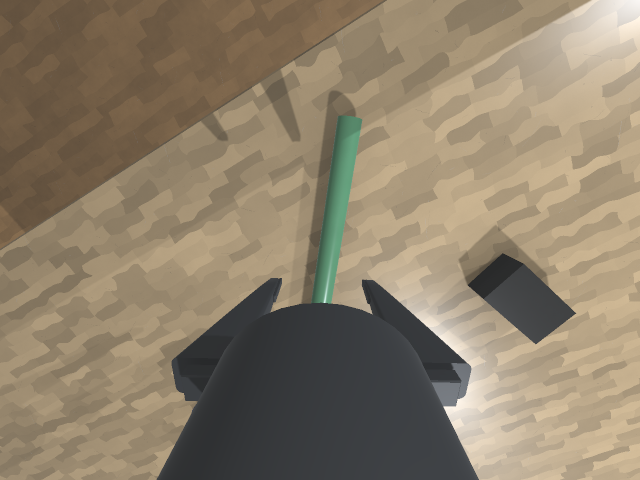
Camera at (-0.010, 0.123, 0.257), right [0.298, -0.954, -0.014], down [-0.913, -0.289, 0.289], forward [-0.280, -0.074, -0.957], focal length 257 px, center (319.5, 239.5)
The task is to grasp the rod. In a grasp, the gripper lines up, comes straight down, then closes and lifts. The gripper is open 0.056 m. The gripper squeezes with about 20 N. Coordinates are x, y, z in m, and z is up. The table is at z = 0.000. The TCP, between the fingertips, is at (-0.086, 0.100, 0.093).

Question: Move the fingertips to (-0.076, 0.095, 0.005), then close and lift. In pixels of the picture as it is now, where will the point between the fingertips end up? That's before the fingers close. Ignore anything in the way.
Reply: (330, 236)

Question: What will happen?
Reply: It's held firmly, and lifts cleanly.

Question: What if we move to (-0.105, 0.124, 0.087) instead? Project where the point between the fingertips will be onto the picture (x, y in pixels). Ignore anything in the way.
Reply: (284, 290)

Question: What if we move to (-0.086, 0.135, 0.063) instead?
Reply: (280, 253)
